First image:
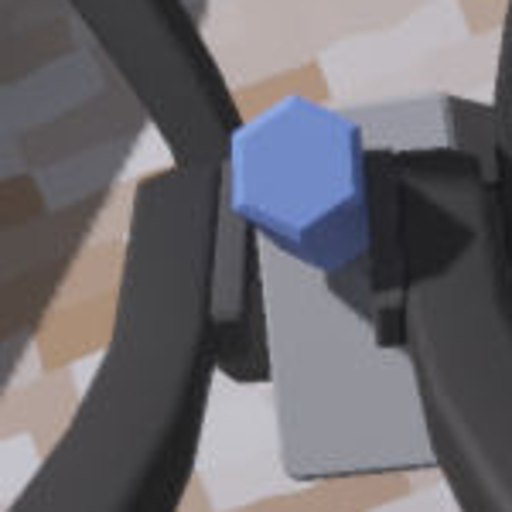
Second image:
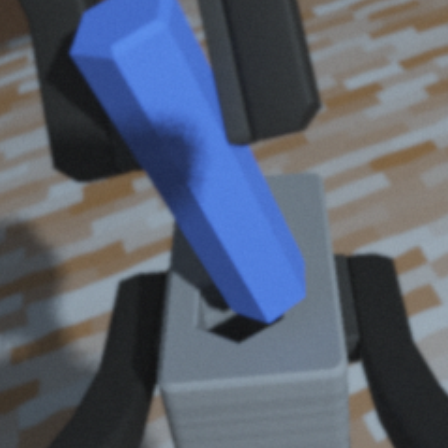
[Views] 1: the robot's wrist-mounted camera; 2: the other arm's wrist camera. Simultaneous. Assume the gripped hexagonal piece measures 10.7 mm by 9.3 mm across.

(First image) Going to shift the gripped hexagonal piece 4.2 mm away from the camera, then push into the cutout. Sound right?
No. That move goes the wrong way. Swing the gripped hexagonal piece's tail end 5° down in the image and 14° away from the camera, pivoting on its leading end. Turn it 3° counterclockwise, as seen from its tail end. Move the gripped hexagonal piece 4.2 mm towards the camera. Then guide it straight in.
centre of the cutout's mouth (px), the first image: (372, 215)
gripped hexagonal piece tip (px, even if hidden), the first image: (326, 219)
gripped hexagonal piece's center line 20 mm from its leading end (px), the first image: (315, 199)
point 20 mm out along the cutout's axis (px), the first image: (316, 223)
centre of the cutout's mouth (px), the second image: (238, 301)
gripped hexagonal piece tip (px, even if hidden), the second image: (270, 288)
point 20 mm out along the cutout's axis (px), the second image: (220, 181)
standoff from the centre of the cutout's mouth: 2.0 mm
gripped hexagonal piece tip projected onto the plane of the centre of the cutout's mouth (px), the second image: (272, 299)
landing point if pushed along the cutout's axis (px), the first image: (332, 219)
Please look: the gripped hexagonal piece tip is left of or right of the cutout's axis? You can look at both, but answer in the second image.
right
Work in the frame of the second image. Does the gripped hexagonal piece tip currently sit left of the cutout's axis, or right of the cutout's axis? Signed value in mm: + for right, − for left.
4.2
